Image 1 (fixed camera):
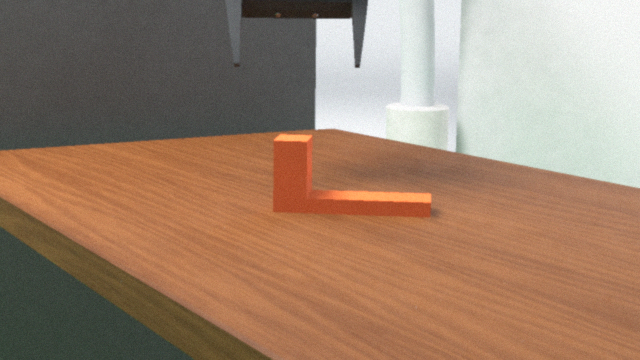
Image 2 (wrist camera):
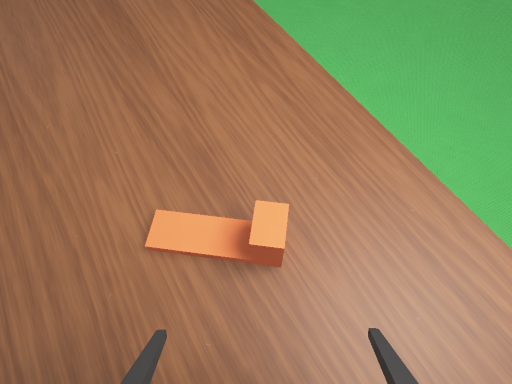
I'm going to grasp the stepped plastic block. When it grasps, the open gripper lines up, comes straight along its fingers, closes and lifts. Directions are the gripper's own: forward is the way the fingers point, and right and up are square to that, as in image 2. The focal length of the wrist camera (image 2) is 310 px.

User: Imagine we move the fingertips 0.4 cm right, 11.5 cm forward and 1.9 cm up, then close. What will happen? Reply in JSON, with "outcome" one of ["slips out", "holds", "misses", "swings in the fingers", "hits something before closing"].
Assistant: {"outcome": "holds"}
